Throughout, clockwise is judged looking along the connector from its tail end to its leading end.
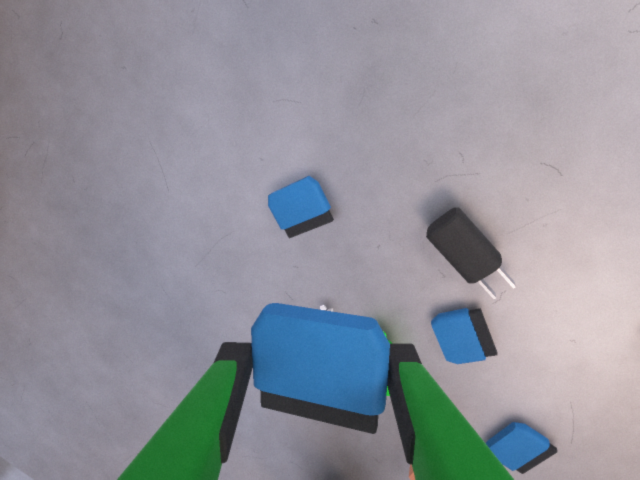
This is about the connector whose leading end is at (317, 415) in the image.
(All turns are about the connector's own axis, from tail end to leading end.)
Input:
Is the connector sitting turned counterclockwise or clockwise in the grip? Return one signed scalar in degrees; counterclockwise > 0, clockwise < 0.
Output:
-18
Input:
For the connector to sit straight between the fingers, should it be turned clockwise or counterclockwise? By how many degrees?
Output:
Counterclockwise, 18°
